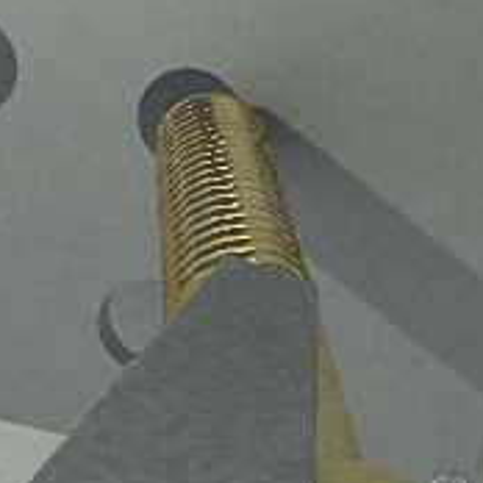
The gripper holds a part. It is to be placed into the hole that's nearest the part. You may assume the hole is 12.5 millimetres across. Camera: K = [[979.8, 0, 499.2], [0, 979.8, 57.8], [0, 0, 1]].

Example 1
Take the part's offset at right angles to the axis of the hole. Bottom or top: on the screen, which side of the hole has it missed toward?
bottom

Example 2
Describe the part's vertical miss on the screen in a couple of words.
Too far down

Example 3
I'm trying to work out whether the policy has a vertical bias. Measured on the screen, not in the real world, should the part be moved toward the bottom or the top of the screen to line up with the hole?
Top

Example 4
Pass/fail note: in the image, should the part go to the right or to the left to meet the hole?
To the left

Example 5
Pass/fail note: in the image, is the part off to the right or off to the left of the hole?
Off to the right

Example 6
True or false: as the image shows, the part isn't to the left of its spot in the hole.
True

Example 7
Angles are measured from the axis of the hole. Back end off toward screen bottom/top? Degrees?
Toward screen bottom, 9°

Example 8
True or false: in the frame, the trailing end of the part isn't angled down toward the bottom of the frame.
False

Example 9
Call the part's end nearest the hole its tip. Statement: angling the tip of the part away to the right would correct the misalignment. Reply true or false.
true

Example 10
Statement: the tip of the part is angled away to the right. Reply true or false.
false

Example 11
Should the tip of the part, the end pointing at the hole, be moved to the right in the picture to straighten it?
Yes
